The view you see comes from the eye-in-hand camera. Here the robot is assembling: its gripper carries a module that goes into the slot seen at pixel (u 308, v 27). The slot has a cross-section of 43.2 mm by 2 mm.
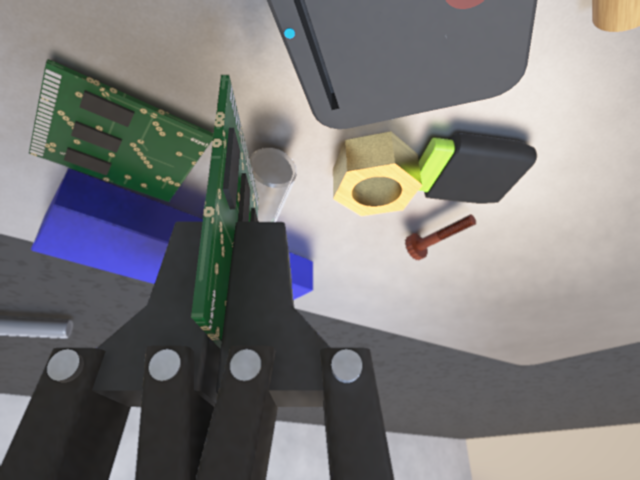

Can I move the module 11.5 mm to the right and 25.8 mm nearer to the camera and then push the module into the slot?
No. Swing the module's rear end 3° nearer to the camera, pivoting on its leading end. Twist it 16° anticlockwise, as seen from its rear end. Then make that move, and push it straight in.
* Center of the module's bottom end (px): [243, 148]
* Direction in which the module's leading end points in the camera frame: [-0.02, -0.89, 0.45]
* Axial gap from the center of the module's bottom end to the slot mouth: 9.4 mm
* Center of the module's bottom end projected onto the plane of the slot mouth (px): [247, 118]
